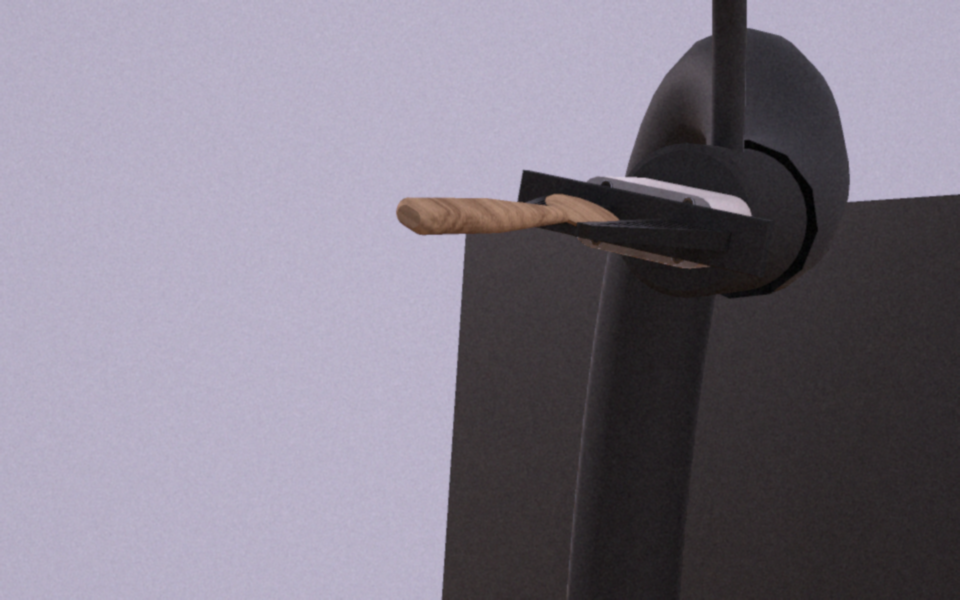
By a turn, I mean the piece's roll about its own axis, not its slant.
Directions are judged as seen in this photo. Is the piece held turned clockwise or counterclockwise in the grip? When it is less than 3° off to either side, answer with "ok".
Clockwise
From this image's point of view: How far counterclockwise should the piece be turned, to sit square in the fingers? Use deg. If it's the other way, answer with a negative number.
18
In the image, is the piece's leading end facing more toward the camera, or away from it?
Toward
